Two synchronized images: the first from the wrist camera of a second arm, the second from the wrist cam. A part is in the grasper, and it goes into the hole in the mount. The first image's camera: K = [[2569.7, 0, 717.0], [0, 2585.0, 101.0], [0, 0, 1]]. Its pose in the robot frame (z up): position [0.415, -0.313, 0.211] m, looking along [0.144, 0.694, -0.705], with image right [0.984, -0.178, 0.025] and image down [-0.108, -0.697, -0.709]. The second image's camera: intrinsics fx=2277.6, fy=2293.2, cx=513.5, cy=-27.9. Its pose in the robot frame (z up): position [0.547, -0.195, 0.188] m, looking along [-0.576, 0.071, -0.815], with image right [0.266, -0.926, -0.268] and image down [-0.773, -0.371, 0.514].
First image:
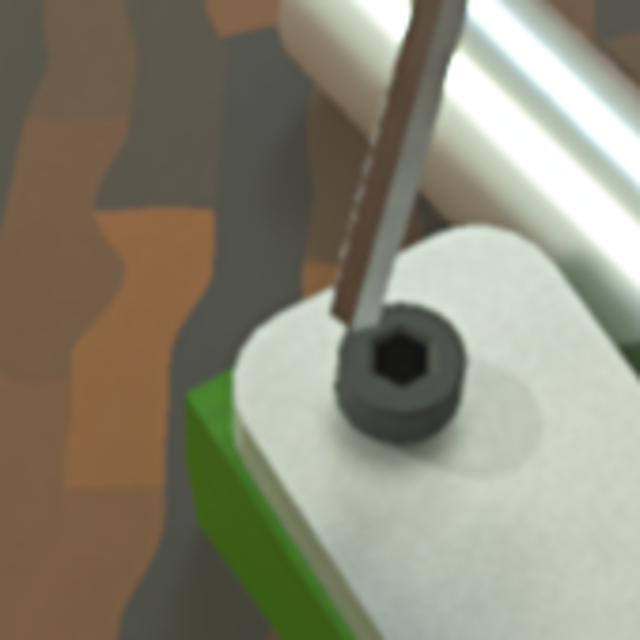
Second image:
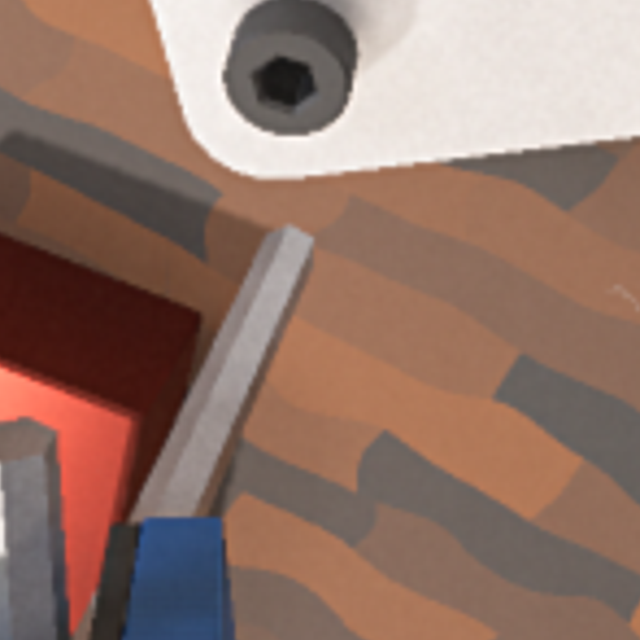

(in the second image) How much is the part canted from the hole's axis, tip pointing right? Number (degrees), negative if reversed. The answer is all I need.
6
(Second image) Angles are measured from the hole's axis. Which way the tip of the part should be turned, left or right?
It should be turned to the left.
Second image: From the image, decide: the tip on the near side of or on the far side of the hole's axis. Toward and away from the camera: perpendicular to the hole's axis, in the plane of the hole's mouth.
far side
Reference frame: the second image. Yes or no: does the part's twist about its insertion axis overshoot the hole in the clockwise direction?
Yes
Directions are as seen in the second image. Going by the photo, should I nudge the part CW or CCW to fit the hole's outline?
Nudge it 10° CCW.
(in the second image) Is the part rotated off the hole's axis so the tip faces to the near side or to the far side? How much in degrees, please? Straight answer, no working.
far side, 8°
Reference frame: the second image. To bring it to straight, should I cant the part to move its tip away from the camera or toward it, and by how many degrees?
Tip toward the camera, 8°
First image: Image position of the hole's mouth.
(402, 356)
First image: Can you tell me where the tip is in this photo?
(354, 310)
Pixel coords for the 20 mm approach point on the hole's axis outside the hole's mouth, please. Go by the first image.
(417, 239)
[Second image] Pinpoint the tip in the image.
(291, 248)
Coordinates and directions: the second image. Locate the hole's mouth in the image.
(286, 85)
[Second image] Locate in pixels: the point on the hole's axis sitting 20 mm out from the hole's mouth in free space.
(254, 219)
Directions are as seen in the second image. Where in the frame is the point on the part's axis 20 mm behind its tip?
(235, 370)
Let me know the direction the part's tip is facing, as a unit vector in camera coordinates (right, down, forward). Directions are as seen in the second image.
[0.12, -0.35, 0.93]
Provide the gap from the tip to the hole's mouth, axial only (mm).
15.5 mm
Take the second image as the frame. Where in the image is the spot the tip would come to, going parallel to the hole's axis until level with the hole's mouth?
(313, 143)
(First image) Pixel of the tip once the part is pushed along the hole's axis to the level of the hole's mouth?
(346, 398)
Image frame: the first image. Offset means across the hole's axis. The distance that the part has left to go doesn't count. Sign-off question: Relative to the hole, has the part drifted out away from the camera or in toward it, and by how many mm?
In toward the camera, 4.7 mm
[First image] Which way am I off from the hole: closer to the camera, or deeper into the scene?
Closer to the camera.
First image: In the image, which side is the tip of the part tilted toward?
Left
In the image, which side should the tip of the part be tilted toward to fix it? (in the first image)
Right
